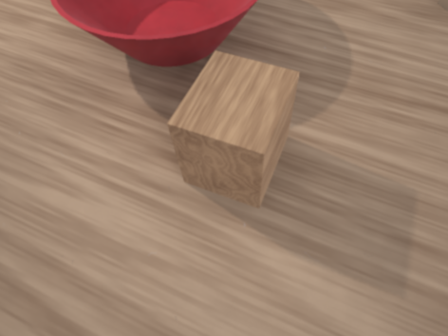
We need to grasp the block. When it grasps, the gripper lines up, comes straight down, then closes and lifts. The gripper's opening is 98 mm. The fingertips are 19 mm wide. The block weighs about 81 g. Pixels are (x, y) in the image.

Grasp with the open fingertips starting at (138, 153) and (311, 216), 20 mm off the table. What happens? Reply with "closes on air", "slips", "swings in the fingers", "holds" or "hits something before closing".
holds
